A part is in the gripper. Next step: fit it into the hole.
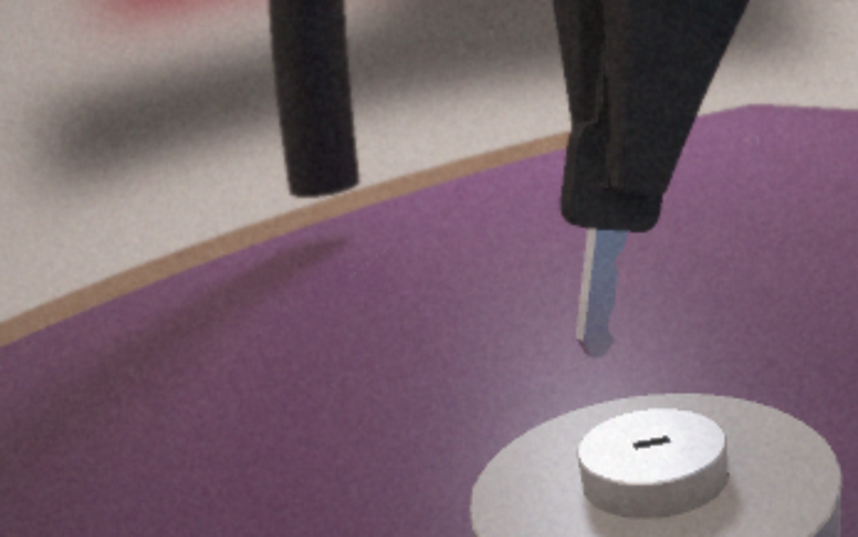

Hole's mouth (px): (651, 442)
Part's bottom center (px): (593, 355)
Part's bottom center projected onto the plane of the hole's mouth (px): (603, 429)
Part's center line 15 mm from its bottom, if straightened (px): (583, 275)

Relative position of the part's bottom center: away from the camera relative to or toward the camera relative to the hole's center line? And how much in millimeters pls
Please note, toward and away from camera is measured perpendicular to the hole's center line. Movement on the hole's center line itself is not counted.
Away, 7.2 mm

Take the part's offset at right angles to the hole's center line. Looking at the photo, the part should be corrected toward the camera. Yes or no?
Yes

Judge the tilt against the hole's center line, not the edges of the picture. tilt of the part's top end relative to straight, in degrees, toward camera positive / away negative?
-11°

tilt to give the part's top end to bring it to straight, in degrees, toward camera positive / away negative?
+11°

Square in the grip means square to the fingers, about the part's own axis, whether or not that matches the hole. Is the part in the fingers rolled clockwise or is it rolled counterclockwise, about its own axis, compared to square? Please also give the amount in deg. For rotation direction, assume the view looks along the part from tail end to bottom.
Unclear from this view: probably between 17 degrees clockwise and 15 degrees counterclockwise. A closer look or another angle would help.

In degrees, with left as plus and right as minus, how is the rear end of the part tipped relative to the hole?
-13°

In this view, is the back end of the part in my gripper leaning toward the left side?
No

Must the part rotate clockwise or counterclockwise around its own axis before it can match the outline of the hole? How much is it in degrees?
Can't tell exactly from this view: somewhere between 44 degrees clockwise and 12 degrees clockwise. A closer look or another angle would help.
